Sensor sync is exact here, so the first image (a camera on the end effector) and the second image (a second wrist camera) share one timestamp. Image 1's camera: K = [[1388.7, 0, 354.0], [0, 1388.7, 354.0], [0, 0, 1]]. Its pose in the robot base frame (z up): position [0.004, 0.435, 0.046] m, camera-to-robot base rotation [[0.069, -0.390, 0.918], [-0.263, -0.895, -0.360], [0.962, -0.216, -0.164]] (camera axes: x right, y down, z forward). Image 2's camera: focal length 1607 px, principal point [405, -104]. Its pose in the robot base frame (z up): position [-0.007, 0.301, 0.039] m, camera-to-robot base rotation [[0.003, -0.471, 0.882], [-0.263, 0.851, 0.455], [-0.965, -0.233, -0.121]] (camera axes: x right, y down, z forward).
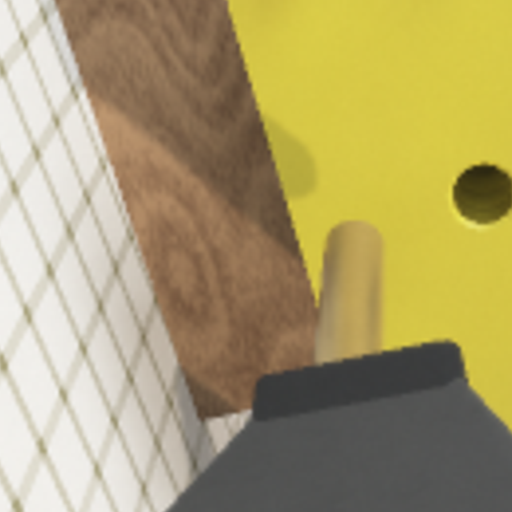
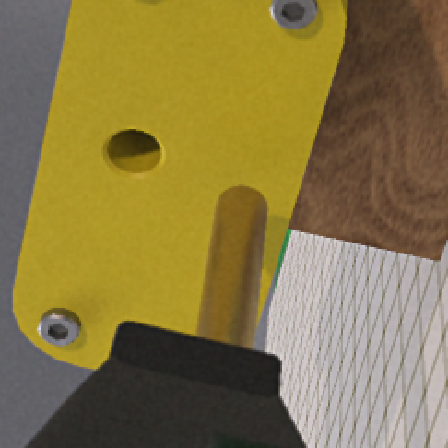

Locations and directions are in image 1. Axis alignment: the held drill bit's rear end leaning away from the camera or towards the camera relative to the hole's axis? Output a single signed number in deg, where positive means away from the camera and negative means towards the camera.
+8
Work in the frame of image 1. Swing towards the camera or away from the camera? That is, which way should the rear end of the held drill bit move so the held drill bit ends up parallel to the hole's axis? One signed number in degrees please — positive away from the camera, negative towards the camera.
-8
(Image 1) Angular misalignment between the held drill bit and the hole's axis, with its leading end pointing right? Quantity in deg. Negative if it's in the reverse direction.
-3
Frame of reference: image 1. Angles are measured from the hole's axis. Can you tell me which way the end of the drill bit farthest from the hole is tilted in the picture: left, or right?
Right
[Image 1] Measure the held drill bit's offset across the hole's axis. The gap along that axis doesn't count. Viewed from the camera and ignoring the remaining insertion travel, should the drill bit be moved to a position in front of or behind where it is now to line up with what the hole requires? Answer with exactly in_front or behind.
in_front
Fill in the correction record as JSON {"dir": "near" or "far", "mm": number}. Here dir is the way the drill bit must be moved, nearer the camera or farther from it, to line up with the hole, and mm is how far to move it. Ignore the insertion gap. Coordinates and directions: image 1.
{"dir": "near", "mm": 3.8}
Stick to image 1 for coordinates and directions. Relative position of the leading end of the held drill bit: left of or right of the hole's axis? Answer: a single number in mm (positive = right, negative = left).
-10.6
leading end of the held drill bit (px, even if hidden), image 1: [354, 244]
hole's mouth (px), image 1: [483, 195]
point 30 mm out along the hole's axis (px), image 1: [491, 324]
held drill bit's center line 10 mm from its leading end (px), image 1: [351, 301]
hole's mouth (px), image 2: [133, 153]
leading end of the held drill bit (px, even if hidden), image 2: [241, 205]
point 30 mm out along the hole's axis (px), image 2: [77, 378]
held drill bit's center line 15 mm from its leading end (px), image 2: [230, 295]
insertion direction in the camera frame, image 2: [0.00, -0.47, 0.88]
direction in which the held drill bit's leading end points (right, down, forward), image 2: [-0.03, -0.34, 0.94]
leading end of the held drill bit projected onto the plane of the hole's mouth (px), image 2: [246, 176]
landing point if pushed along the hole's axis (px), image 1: [358, 228]
